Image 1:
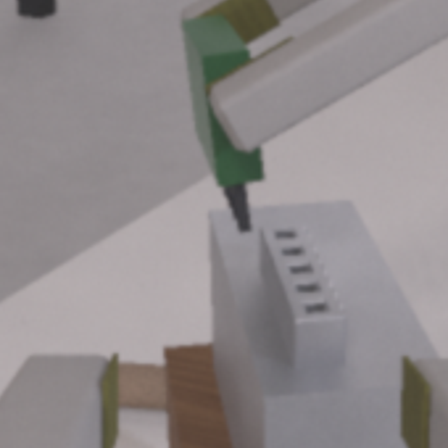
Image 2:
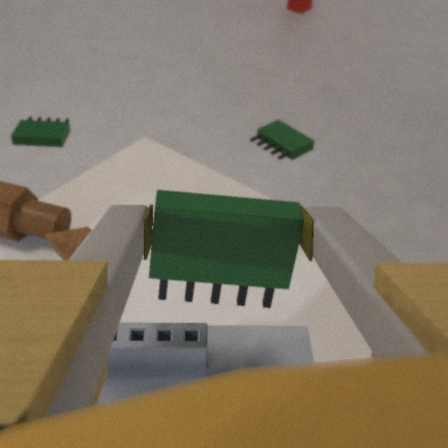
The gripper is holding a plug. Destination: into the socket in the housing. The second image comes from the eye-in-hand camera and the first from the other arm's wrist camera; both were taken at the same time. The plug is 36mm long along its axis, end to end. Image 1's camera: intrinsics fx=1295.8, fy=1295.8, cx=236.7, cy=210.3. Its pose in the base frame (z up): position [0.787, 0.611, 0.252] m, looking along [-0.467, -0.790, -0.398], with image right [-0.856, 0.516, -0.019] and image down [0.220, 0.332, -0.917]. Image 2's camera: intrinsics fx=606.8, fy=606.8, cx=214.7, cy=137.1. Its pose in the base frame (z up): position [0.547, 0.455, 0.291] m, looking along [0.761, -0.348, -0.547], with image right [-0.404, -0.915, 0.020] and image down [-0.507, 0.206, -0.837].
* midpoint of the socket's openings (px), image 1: [299, 267]
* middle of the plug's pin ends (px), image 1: [234, 205]
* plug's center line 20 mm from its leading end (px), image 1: [222, 111]
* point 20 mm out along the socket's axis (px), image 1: [299, 170]
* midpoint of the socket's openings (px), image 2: [137, 334]
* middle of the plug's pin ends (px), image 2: [214, 301]
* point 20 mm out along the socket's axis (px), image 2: [133, 286]
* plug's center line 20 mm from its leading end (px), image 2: [222, 249]
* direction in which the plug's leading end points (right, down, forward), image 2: [-0.12, 0.88, 0.47]
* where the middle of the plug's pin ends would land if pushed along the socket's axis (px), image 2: [214, 309]
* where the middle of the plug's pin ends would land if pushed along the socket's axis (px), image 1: [234, 223]
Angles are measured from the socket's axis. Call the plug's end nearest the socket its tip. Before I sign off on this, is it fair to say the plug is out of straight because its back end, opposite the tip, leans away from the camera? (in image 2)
Yes
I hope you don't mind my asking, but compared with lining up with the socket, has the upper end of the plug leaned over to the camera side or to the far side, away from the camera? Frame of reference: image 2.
Far side
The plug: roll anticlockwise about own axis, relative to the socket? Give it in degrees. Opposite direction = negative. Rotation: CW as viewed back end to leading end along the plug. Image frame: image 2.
0
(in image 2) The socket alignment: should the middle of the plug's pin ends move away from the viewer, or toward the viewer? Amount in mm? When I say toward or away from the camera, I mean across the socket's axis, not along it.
8 mm toward
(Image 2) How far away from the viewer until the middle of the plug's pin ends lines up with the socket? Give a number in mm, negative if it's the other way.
-8
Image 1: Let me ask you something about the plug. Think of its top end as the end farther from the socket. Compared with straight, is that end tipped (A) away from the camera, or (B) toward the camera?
A
